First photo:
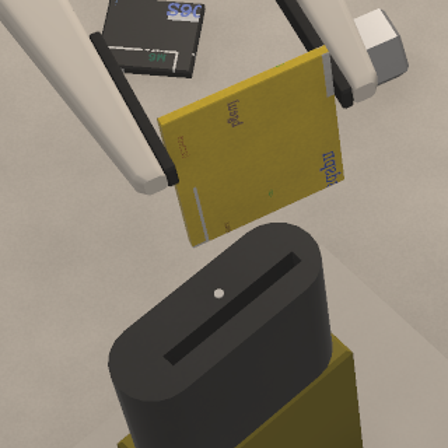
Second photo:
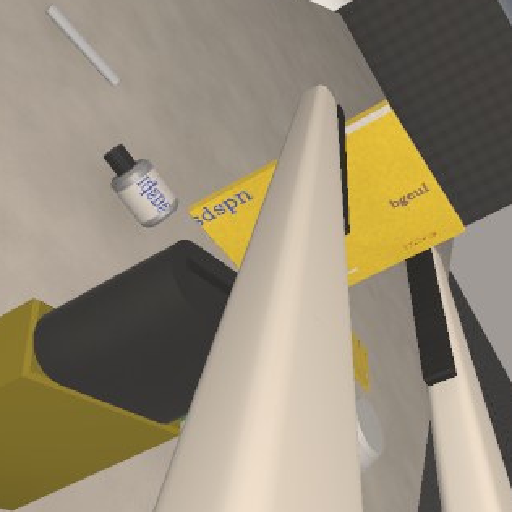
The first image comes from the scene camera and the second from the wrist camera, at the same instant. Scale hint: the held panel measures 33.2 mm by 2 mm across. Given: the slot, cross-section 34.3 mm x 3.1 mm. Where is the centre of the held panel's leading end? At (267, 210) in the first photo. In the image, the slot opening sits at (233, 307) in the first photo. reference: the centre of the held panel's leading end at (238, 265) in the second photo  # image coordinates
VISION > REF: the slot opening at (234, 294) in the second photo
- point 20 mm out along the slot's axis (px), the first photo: (222, 257)
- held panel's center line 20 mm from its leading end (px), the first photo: (257, 156)
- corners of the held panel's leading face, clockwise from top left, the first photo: (188, 241), (340, 172), (344, 180), (193, 249)
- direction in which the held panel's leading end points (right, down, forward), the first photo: [0.02, 0.46, 0.89]
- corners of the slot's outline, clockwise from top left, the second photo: (187, 257), (274, 315), (276, 326), (187, 268)
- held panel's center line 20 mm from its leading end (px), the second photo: (321, 222)
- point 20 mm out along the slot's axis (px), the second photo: (306, 257)
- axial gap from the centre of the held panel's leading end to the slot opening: 11.9 mm
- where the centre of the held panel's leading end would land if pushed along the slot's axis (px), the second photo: (192, 289)
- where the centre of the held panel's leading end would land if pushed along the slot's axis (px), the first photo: (272, 241)

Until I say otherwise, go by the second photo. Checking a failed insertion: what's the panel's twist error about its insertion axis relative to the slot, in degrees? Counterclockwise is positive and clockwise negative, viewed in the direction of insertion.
-16°

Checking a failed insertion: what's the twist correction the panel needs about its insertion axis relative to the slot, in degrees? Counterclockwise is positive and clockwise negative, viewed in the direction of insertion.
16°

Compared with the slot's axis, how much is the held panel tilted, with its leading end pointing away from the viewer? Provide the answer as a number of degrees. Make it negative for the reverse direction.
-1

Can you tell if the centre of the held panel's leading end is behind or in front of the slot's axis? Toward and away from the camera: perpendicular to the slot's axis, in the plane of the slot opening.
in front

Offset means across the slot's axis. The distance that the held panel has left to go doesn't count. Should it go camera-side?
No.
